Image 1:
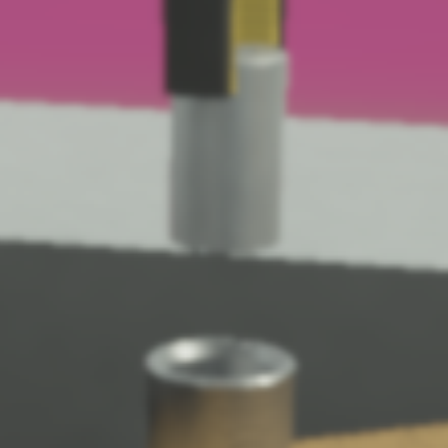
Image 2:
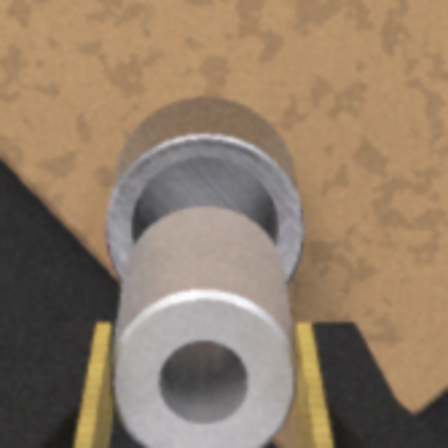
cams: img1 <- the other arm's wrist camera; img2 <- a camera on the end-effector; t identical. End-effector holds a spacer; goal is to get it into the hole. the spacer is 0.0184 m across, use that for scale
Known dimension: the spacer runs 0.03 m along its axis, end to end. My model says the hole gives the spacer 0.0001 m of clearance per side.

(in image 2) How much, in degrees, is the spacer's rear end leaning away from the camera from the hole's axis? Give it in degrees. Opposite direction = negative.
0
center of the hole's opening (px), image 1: [220, 360]
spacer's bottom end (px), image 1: [224, 239]
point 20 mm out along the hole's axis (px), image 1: [224, 243]
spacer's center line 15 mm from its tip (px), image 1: [227, 148]
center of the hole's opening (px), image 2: [204, 233]
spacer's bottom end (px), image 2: [204, 284]
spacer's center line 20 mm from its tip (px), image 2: [204, 345]
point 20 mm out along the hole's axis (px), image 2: [204, 282]
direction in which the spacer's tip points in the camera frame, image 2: [0.00, -0.35, 0.94]
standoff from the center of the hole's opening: 20.8 mm
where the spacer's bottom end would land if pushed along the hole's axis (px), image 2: [205, 233]
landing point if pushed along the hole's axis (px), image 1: [221, 360]

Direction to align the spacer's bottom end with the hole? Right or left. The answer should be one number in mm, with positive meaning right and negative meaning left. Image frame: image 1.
-0.1
